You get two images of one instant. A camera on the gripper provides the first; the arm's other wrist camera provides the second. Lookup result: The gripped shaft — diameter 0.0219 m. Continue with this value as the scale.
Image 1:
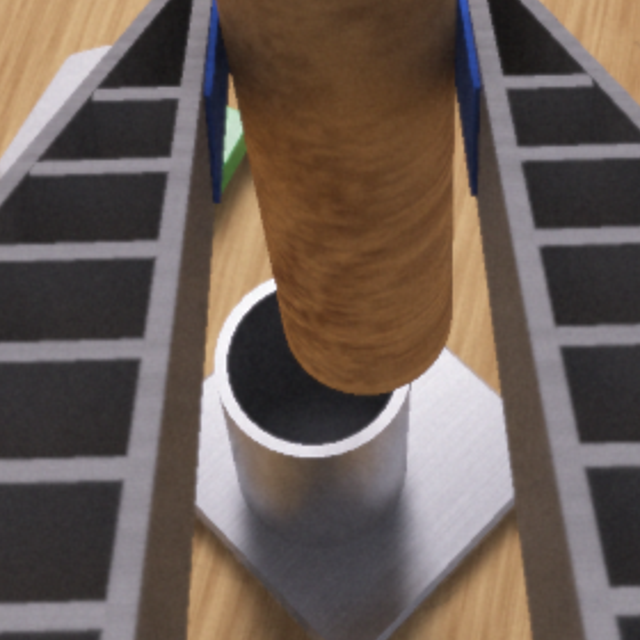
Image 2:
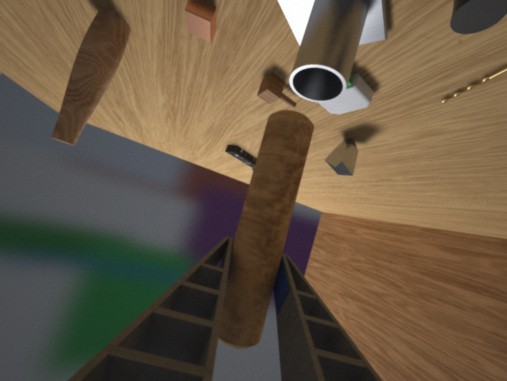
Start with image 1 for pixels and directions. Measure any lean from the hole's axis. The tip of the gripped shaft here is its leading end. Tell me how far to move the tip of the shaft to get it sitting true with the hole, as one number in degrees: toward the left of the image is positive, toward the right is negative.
2°

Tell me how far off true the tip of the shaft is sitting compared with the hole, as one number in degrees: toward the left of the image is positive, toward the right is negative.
-2°

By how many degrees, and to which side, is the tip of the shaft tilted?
2° to the right

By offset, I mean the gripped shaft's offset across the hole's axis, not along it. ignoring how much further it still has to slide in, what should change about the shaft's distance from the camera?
make it farther

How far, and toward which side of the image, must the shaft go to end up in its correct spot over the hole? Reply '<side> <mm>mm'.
left 8mm
